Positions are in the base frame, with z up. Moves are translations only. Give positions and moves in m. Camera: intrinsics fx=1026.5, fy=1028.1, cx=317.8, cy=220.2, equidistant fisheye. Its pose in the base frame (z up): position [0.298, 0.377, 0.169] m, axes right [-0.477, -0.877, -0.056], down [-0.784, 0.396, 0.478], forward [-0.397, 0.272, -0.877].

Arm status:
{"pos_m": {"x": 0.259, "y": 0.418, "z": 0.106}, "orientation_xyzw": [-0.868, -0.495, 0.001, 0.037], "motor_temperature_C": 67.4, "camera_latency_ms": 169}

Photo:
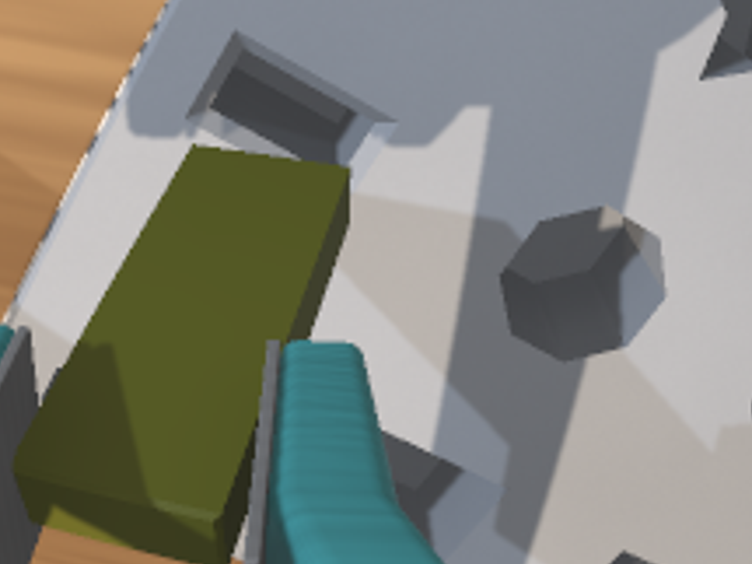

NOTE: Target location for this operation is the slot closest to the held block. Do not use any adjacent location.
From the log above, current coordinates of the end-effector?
{"x": 0.259, "y": 0.418, "z": 0.106}
